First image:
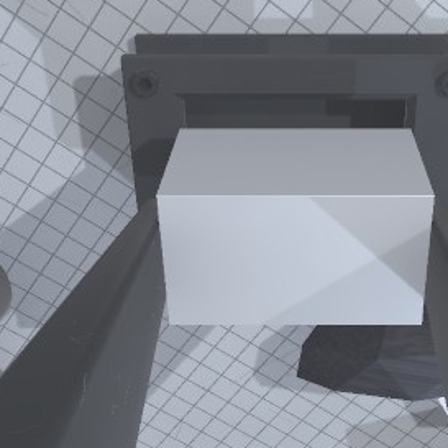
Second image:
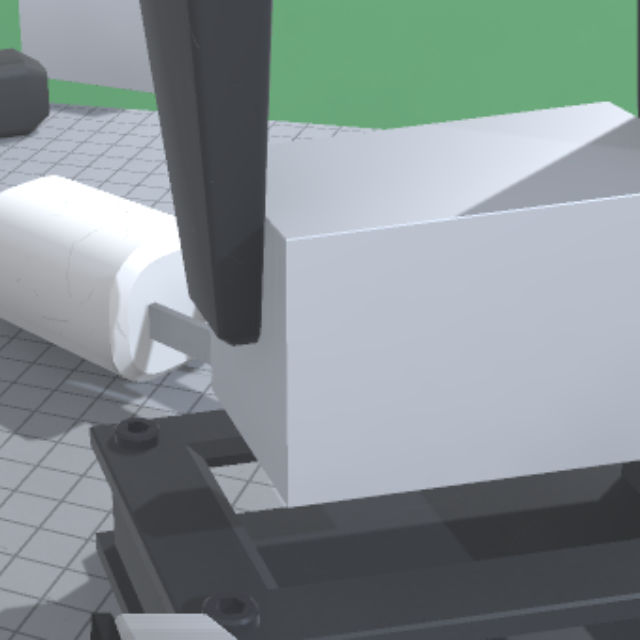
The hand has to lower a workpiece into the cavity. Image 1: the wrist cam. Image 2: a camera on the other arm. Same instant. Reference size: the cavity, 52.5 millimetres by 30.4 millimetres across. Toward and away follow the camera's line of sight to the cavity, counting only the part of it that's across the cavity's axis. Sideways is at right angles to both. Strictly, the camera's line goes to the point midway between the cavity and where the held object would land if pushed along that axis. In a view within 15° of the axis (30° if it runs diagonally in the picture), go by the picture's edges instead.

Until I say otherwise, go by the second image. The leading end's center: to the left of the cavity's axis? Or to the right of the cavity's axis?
Right
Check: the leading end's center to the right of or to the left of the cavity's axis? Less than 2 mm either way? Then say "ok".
ok
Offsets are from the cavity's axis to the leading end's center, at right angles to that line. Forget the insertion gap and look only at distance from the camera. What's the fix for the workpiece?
Move it away from the camera.
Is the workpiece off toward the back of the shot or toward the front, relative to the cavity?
Toward the front
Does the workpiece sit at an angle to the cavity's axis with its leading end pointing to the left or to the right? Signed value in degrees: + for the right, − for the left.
0
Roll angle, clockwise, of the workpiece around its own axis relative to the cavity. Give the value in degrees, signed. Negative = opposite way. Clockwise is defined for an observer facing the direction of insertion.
0
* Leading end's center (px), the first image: [295, 188]
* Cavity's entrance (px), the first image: [295, 161]
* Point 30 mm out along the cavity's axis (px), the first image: [295, 220]
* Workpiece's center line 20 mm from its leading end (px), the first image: [295, 230]
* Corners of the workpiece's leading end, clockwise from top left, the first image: [179, 128], [410, 128], [401, 242], [188, 242]
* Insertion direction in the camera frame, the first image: [0.00, -0.49, 0.87]
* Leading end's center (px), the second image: [452, 417]
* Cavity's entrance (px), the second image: [442, 481]
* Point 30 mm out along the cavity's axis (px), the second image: [448, 264]
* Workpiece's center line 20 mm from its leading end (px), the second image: [456, 269]
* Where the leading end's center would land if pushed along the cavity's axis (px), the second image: [449, 489]
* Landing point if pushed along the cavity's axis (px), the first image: [295, 169]
